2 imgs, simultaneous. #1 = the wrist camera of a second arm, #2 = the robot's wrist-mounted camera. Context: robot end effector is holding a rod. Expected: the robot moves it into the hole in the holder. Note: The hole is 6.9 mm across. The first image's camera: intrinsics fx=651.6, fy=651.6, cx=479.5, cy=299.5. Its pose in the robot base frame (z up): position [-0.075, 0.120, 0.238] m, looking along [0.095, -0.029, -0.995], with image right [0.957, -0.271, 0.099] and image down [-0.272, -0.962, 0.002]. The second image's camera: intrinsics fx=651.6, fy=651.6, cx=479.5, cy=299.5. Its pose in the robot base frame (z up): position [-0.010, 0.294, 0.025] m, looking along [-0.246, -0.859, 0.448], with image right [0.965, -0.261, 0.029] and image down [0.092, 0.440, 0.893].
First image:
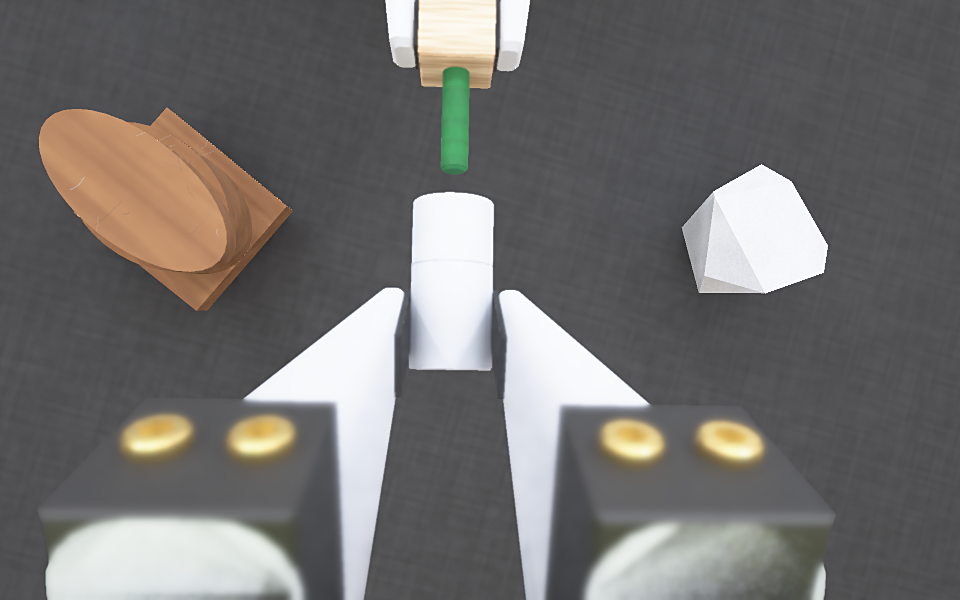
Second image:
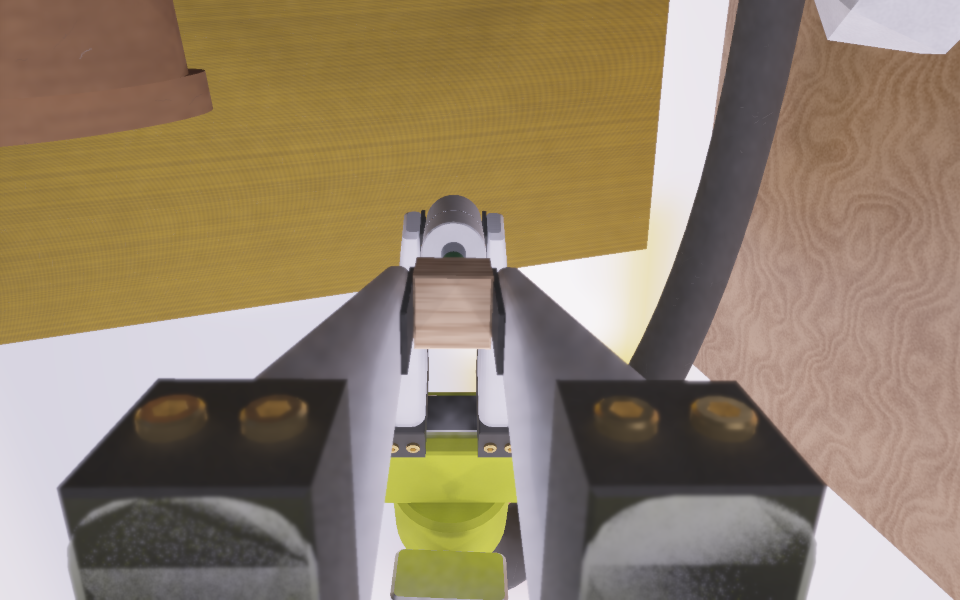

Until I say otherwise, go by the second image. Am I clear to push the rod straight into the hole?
Yes. It's lined up and straight, so slide it straight in.
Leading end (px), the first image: (454, 171)
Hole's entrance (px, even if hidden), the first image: (453, 203)
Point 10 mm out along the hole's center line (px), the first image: (454, 159)
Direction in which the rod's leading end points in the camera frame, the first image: [-0.02, 0.99, -0.11]
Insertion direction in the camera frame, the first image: [-0.02, 0.99, -0.11]
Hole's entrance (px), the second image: (453, 254)
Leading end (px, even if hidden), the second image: (453, 261)
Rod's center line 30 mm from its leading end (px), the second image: (453, 302)
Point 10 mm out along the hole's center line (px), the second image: (453, 265)
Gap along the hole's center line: 7.2 mm
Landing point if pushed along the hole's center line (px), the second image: (453, 253)
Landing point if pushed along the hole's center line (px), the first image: (453, 203)
